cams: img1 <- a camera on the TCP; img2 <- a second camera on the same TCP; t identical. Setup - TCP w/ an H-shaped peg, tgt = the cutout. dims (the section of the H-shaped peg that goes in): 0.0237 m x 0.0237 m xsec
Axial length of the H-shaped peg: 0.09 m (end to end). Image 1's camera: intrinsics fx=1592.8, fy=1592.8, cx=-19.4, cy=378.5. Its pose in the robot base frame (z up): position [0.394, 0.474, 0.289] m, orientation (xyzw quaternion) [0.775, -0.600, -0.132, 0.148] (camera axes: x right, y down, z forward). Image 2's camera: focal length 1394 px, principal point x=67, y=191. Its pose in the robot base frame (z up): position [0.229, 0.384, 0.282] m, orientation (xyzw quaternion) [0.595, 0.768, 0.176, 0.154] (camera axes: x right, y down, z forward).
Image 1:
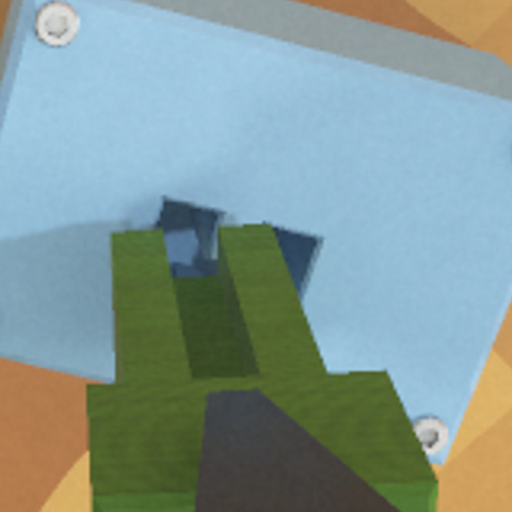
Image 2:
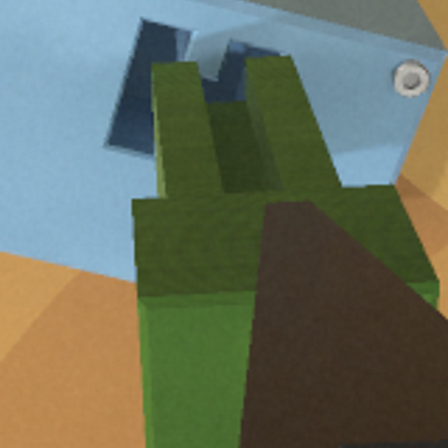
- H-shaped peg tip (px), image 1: x=191, y=301
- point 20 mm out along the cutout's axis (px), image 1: x=233, y=340
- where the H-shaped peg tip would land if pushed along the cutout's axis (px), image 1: x=186, y=286
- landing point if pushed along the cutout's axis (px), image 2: x=219, y=107
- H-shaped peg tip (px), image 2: x=222, y=124
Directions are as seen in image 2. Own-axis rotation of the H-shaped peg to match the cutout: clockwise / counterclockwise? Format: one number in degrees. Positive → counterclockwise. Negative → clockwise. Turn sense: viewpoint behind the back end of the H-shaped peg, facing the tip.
-18.2
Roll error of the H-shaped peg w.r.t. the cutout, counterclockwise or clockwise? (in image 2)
counterclockwise
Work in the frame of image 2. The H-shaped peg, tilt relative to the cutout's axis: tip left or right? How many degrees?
1.0° left
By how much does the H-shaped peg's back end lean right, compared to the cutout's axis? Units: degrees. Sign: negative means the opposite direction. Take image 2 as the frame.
1.0
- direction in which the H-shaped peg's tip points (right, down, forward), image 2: [0.02, -0.42, 0.91]
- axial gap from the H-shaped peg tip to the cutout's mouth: 7 mm
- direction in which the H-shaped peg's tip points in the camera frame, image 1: [0.04, -0.42, 0.91]
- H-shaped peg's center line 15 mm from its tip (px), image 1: x=199, y=341
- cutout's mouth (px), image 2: x=192, y=101
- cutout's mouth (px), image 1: x=217, y=293
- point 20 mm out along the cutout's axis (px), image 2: x=198, y=149
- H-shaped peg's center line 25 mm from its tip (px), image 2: x=236, y=184
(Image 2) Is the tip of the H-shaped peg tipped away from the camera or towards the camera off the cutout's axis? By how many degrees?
1.9° away
